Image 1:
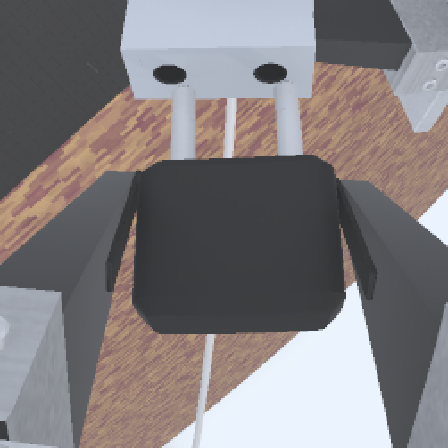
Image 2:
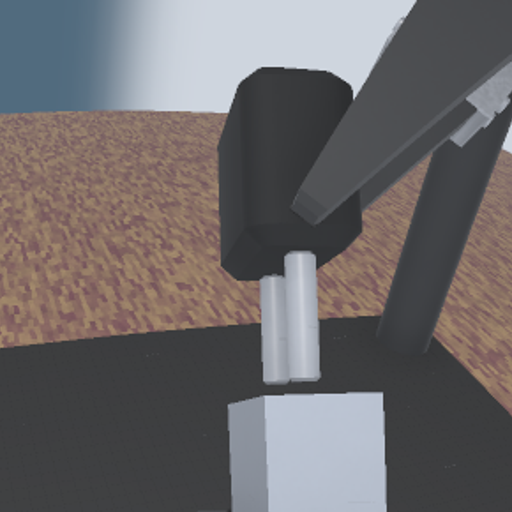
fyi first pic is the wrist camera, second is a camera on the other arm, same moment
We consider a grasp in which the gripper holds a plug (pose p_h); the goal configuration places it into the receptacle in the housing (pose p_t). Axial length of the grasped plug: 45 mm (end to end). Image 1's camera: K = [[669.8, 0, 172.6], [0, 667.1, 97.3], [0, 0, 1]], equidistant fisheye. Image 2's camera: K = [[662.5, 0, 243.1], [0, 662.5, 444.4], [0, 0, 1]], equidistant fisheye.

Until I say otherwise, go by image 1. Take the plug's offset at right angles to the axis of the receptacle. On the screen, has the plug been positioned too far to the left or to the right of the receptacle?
It has been positioned too far to the right.
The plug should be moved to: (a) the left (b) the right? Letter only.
a
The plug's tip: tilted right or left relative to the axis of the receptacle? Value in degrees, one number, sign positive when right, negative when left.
-2
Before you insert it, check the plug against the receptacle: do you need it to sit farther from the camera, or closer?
Closer
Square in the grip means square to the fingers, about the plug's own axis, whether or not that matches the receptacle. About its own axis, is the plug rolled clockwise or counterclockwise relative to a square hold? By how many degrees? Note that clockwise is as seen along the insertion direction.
5° counterclockwise
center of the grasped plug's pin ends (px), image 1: [234, 88]
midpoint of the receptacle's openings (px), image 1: [219, 74]
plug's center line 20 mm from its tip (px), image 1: [237, 183]
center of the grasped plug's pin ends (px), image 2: [289, 382]
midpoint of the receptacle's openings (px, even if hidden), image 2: [294, 399]
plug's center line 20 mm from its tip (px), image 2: [284, 253]
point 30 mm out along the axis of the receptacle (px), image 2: [285, 214]
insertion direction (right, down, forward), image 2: [0.04, 1.00, 0.03]
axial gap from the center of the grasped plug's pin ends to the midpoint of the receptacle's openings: 2.4 mm
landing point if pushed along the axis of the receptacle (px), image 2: [289, 398]
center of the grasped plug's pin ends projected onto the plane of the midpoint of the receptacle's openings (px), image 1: [234, 78]
